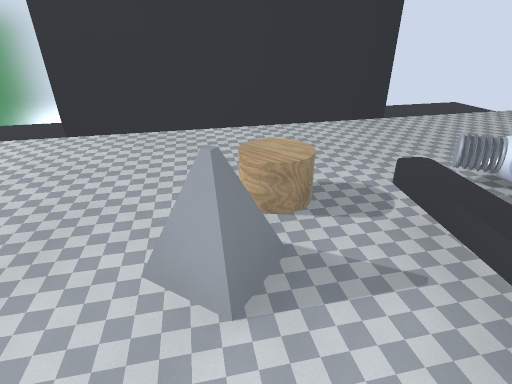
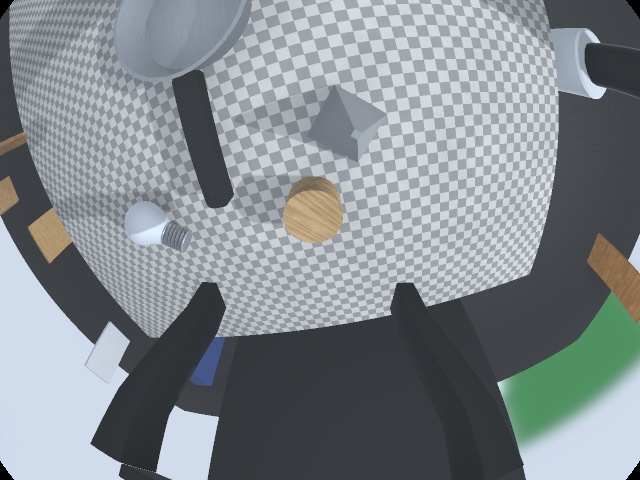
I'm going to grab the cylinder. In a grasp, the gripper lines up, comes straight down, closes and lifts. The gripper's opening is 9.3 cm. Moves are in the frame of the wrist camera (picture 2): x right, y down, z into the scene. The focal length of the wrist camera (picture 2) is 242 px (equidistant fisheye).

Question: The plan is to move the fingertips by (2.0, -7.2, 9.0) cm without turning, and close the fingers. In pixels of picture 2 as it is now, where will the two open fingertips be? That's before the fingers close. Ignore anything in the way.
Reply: (281, 194) and (384, 194)

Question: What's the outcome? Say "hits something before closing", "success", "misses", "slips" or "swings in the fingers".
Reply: success

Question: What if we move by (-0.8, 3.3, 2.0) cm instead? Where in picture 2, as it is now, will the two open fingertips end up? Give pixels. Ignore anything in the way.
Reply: (226, 336) and (369, 340)

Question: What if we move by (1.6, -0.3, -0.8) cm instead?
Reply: (244, 295) and (426, 293)
